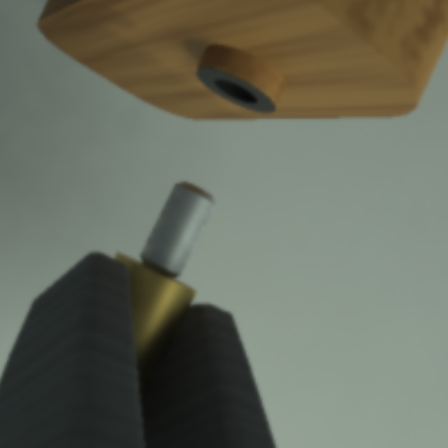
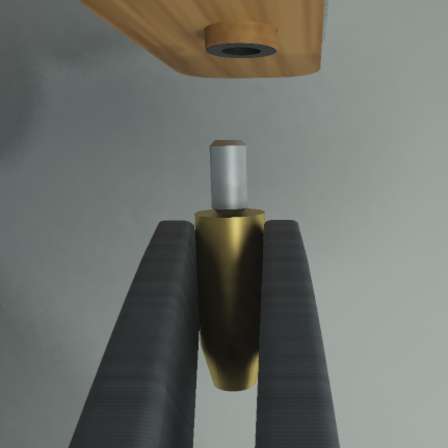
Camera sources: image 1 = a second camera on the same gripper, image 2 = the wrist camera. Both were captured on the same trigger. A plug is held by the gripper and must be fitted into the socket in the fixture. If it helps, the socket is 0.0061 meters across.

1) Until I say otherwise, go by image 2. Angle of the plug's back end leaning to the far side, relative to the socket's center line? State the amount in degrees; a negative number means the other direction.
3
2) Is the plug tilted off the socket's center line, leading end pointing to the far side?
No
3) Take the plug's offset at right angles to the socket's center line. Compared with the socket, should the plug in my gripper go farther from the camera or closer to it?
It should go farther from the camera.
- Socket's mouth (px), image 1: (235, 91)
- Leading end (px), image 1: (198, 188)
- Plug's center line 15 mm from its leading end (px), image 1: (142, 301)
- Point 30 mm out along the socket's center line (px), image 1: (136, 306)
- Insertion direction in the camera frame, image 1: [0.42, -0.91, -0.01]
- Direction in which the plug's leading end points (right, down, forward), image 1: [0.45, -0.89, -0.06]
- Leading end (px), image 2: (227, 140)
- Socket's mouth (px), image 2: (241, 51)
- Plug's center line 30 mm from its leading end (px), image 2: (233, 329)
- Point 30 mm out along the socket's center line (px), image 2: (244, 241)
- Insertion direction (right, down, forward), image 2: [-0.01, -0.99, -0.14]
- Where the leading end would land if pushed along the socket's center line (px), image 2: (225, 43)
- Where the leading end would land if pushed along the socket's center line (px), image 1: (247, 82)
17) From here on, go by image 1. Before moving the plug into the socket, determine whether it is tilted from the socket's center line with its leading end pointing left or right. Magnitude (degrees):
Right, 1°
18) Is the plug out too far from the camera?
No
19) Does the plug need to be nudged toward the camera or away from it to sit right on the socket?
Away from it
